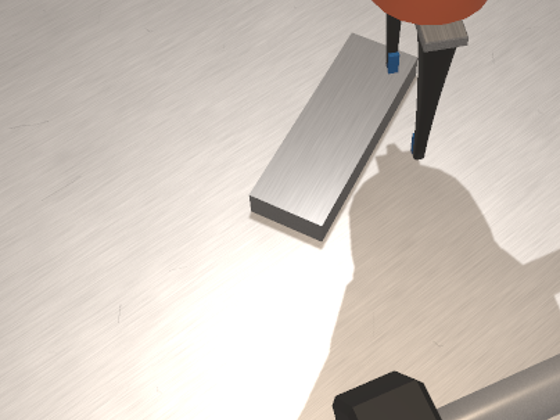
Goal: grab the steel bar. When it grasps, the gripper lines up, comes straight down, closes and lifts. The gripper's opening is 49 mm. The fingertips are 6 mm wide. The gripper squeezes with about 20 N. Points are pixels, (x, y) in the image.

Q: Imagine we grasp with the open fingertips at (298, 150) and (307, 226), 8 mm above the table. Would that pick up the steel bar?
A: No
